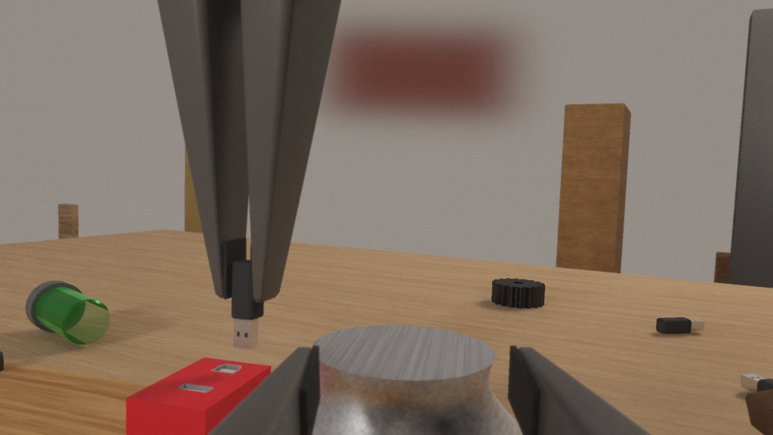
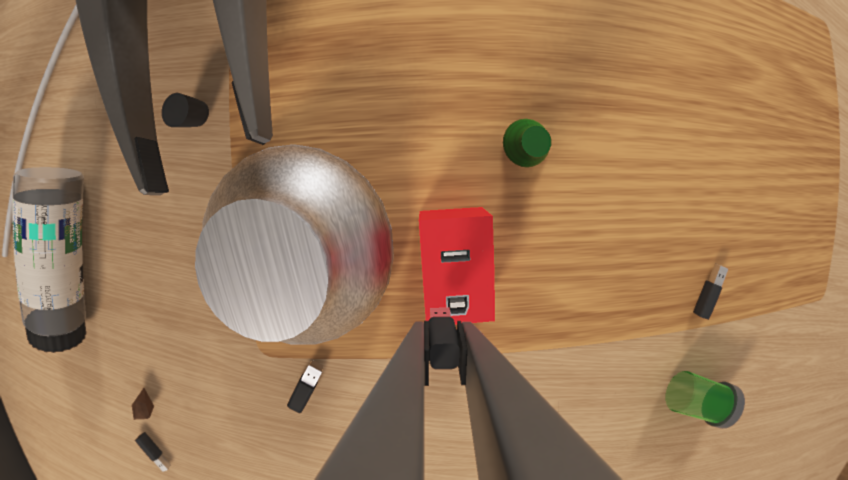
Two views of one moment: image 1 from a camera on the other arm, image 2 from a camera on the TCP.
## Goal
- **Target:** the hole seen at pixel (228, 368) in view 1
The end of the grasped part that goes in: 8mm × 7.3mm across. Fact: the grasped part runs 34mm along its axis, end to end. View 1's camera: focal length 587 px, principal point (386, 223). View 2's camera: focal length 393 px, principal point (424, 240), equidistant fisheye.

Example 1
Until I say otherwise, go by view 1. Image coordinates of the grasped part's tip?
(247, 346)
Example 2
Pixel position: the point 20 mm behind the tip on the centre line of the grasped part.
(248, 296)
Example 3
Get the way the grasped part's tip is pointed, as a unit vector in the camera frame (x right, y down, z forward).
[-0.03, 1.00, 0.05]
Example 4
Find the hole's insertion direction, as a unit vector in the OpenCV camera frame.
[-0.03, 1.00, 0.08]
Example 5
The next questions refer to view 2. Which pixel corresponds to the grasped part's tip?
(439, 315)
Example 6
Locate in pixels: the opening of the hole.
(457, 305)
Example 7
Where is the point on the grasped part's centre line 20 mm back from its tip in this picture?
(442, 337)
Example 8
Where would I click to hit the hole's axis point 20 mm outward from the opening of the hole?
(461, 323)
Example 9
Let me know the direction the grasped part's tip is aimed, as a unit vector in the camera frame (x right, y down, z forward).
[-0.02, -0.23, 0.97]
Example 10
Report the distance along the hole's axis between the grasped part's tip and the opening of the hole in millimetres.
9.8 mm
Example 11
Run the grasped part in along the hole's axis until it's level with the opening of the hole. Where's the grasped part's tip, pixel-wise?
(438, 306)
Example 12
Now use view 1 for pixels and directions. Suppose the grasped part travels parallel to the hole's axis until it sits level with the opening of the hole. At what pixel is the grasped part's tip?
(246, 371)
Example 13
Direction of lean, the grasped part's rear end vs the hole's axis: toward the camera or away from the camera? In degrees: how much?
Away, 2°
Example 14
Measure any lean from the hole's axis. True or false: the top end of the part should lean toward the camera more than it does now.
True
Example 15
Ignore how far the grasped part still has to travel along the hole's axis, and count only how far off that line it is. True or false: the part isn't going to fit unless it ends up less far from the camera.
False
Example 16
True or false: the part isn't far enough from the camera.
True
